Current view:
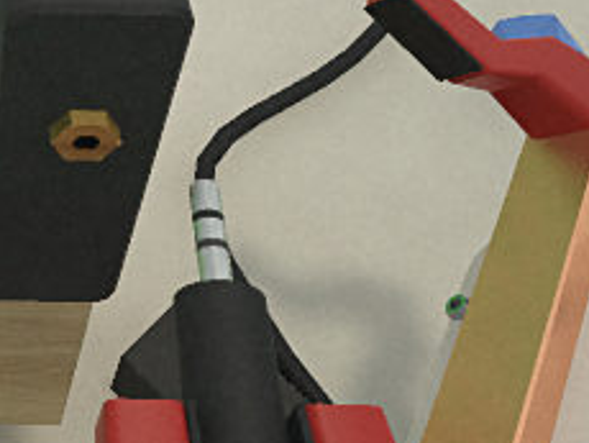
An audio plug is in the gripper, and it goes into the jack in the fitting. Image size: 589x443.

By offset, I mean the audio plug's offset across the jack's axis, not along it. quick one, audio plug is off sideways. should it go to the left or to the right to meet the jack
to the left
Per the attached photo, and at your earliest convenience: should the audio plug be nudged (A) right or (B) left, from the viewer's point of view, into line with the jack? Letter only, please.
B
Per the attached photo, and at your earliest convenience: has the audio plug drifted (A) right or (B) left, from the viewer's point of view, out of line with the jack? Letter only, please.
A
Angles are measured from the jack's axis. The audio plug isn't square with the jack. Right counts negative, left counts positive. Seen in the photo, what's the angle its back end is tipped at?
5°
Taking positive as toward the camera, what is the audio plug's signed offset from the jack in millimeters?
+7.4 mm
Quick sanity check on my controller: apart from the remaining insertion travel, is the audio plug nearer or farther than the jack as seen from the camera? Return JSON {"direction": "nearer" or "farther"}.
{"direction": "nearer"}
